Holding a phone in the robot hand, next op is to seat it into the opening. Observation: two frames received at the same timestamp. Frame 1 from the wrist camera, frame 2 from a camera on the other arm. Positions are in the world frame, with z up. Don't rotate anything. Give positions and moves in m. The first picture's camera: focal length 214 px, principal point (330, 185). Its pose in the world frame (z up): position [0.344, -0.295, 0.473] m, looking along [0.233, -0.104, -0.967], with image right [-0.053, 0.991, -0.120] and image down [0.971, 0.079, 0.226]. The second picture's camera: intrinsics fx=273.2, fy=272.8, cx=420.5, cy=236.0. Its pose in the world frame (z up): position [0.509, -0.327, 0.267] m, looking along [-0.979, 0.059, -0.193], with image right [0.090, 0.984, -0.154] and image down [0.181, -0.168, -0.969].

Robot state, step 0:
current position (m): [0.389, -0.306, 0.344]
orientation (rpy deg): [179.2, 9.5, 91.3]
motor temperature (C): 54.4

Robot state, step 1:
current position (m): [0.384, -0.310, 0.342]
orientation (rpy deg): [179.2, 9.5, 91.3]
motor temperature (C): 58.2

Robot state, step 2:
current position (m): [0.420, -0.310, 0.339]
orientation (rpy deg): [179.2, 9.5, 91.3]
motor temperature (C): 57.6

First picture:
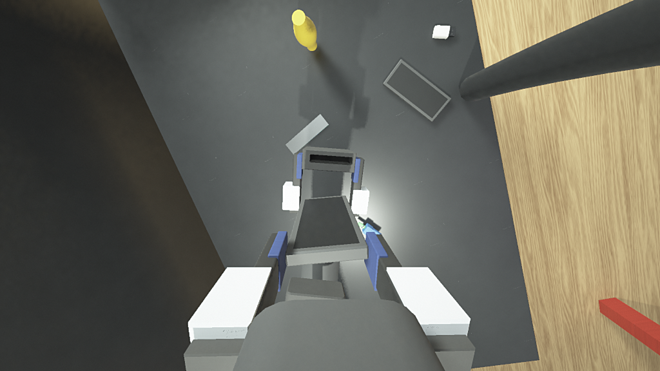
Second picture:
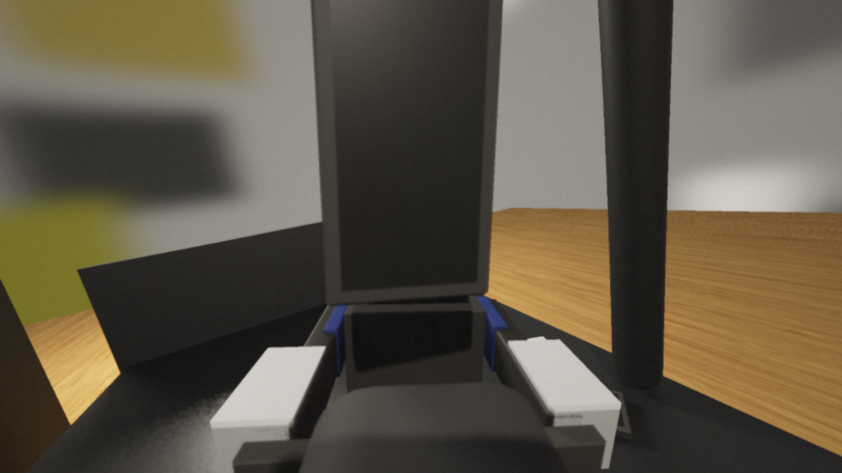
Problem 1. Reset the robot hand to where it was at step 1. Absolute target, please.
[0.384, -0.310, 0.342]

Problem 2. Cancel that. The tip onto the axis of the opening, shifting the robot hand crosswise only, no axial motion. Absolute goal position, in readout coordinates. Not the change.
[0.373, -0.303, 0.337]
